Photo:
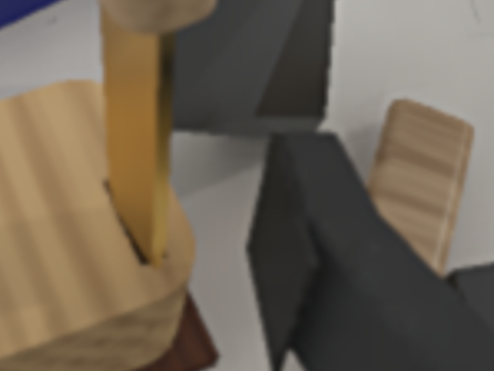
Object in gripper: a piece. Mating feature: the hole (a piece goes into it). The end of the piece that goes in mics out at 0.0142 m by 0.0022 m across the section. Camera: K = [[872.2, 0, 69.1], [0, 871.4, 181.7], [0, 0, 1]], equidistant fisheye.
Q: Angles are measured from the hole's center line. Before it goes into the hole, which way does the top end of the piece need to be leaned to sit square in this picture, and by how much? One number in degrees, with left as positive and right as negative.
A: -3°
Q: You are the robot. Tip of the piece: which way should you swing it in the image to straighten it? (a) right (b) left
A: b
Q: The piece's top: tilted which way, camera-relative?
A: Away from the camera.
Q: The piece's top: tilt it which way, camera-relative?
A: Toward the camera.
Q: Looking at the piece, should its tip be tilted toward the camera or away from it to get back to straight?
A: away
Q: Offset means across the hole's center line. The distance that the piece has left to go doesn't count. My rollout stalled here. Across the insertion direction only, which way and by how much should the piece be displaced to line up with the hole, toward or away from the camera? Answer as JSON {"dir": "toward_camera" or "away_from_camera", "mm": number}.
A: {"dir": "away_from_camera", "mm": 4}
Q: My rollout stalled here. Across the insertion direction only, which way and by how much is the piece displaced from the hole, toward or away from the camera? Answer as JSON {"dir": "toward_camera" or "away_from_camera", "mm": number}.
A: {"dir": "toward_camera", "mm": 4}
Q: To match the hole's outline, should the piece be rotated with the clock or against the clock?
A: with
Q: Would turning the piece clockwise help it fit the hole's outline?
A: Yes.
